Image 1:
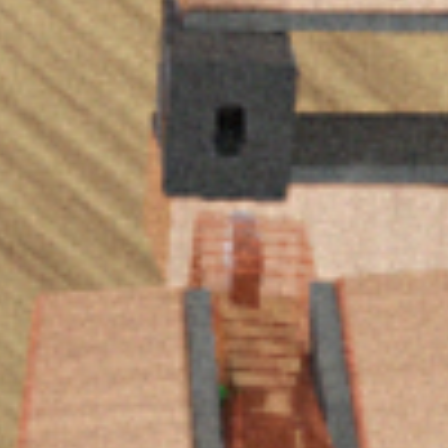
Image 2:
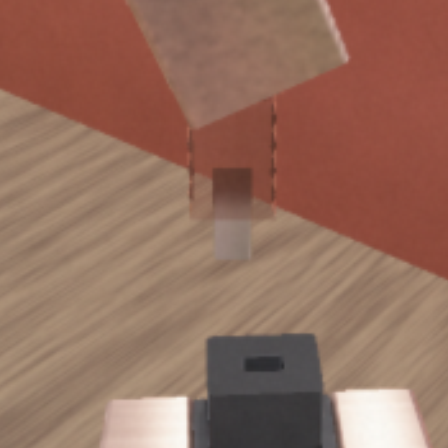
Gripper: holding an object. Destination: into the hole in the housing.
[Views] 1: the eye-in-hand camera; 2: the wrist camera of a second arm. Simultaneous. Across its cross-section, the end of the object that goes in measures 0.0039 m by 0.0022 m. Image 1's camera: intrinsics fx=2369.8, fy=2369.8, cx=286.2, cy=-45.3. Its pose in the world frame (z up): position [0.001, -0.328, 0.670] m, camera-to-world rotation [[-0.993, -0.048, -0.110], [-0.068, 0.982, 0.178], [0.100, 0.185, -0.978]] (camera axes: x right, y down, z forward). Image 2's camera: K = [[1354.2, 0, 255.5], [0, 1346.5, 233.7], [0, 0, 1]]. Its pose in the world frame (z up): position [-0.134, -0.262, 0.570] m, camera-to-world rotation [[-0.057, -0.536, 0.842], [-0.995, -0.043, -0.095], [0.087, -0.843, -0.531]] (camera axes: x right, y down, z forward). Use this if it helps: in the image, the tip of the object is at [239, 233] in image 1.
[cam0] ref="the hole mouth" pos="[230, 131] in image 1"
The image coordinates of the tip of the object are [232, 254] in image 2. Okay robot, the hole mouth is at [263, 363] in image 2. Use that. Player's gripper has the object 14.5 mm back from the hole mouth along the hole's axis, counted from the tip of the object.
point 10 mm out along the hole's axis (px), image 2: [263, 287]
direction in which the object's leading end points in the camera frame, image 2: [0.00, 0.85, 0.52]
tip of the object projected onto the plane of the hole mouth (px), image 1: [229, 167]
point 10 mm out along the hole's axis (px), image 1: [237, 174]
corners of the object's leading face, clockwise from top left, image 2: [214, 248], [251, 248], [251, 259], [213, 259]
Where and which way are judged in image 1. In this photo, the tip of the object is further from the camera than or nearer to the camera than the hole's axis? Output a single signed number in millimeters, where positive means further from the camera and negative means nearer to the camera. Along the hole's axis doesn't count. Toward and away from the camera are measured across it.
+3.1
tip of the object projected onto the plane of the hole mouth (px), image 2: [234, 365]
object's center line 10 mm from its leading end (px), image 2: [232, 170]
